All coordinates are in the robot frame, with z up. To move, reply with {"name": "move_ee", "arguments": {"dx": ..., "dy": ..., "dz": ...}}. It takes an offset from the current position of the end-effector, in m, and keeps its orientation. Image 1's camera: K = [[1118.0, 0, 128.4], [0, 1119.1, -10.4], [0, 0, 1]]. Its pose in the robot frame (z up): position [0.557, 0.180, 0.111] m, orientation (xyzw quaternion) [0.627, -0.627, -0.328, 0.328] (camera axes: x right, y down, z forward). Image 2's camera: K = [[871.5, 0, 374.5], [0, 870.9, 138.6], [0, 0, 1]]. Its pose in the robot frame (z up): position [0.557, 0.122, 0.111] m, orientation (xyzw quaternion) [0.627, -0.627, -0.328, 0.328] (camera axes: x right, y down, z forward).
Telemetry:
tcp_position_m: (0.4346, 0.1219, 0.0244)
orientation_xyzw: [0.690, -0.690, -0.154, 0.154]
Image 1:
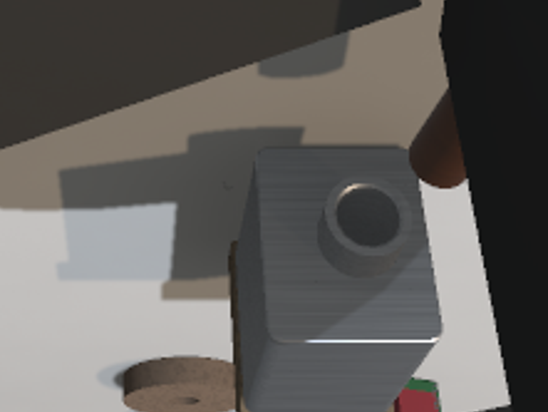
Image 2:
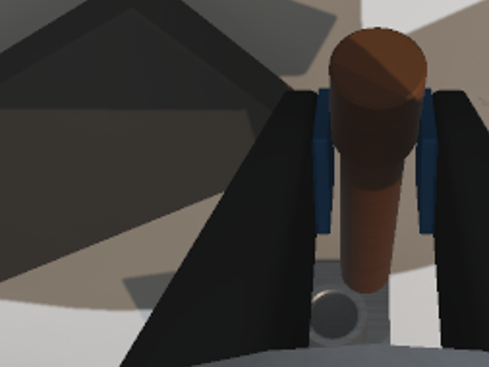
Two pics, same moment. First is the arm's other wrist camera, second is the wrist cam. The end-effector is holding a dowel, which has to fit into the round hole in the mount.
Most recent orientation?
[0.690, -0.690, -0.154, 0.154]
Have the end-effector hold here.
{"name": "move_ee", "arguments": {"dx": 0.0000, "dy": 0.0000, "dz": 0.0000}}
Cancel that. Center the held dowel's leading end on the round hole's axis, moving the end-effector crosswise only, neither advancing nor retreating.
{"name": "move_ee", "arguments": {"dx": 0.0000, "dy": 0.0083, "dz": 0.0000}}
